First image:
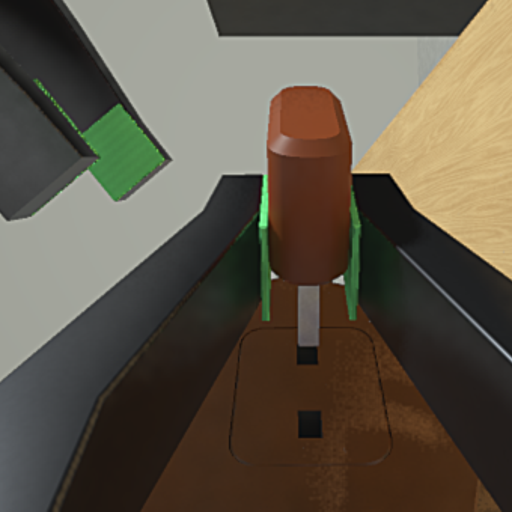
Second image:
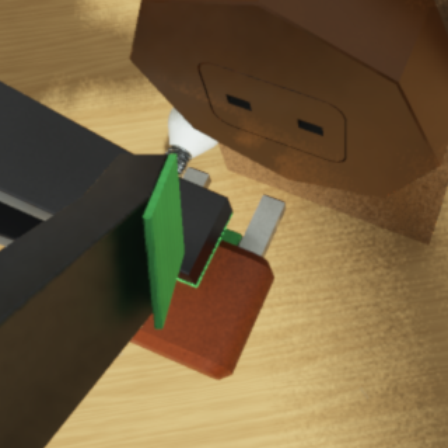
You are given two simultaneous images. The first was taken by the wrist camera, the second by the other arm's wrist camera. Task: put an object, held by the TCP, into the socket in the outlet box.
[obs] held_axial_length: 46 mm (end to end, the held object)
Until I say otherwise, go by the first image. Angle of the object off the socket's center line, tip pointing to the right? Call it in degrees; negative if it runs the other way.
0
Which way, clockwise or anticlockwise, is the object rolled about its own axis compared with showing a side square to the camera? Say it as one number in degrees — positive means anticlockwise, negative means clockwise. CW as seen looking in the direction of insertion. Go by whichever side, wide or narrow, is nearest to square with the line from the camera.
+2
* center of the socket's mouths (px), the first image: [308, 386]
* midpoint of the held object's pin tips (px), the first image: [306, 304]
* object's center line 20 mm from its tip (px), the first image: [306, 225]
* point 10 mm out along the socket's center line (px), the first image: [308, 352]
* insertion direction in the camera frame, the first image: [0.00, 0.93, 0.37]
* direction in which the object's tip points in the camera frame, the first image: [0.00, 0.93, 0.37]
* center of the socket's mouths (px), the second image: [274, 114]
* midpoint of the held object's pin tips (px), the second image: [237, 186]
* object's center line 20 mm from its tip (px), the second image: [203, 254]
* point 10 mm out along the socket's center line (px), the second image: [259, 144]
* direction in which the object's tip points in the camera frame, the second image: [0.38, -0.82, 0.43]
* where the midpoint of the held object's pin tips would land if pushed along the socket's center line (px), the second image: [273, 113]
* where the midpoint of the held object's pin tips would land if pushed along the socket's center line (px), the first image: [305, 386]
